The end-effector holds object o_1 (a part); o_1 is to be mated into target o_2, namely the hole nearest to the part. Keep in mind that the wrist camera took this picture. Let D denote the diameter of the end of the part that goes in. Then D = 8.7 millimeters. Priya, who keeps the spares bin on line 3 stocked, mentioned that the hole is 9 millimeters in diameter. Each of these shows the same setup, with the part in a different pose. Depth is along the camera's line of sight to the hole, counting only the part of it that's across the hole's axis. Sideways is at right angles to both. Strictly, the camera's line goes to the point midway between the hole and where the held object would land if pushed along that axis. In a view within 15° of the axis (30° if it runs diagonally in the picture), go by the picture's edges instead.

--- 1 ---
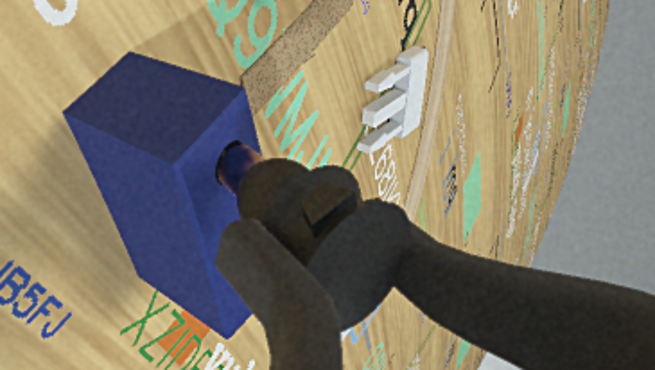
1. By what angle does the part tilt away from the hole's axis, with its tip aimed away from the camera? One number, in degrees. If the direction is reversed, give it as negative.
18
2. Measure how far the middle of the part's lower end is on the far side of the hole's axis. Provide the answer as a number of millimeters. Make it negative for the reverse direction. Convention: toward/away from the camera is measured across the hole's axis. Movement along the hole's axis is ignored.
0
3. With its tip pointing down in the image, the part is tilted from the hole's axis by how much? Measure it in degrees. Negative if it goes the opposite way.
-10
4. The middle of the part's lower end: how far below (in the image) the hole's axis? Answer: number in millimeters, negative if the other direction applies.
0

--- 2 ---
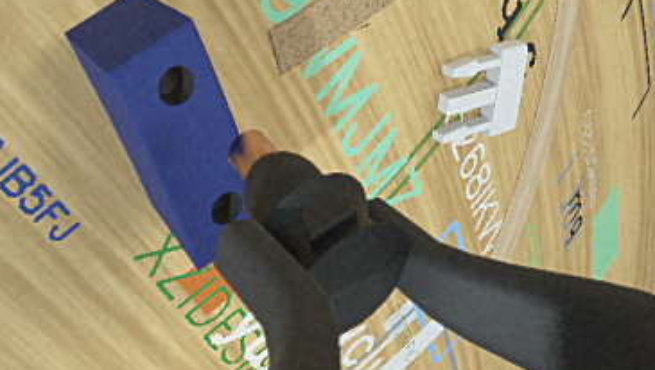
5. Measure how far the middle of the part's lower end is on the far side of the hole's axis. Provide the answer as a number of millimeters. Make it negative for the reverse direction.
8
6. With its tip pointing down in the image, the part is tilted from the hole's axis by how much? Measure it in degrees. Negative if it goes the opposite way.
-6
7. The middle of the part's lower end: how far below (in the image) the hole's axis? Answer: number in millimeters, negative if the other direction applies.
1

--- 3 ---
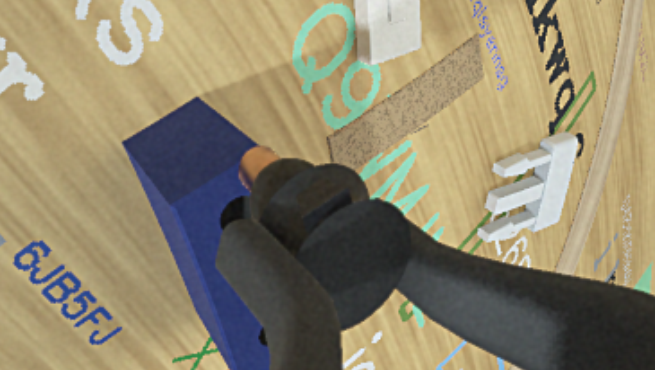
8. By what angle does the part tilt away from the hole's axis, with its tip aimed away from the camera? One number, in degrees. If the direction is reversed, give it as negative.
5
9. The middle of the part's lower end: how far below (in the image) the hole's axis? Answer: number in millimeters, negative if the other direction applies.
-9

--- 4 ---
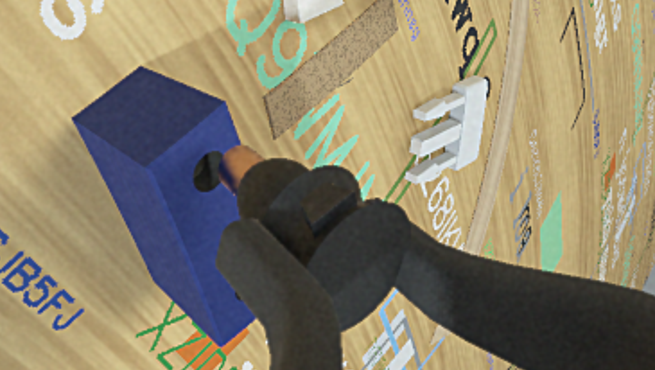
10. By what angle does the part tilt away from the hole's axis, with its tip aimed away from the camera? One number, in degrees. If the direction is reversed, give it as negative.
7
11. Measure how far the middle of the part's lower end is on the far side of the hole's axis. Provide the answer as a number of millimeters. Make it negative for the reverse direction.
-3
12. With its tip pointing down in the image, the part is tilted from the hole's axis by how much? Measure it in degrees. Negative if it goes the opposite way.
-7
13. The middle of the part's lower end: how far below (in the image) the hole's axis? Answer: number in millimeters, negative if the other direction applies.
-4
